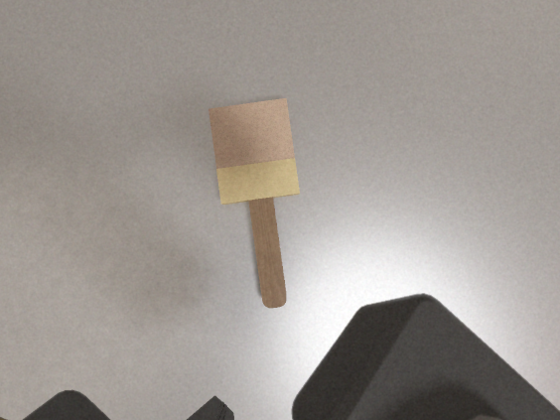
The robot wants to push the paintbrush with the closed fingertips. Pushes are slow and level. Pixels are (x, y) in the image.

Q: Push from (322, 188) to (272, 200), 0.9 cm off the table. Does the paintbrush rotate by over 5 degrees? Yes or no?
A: Yes
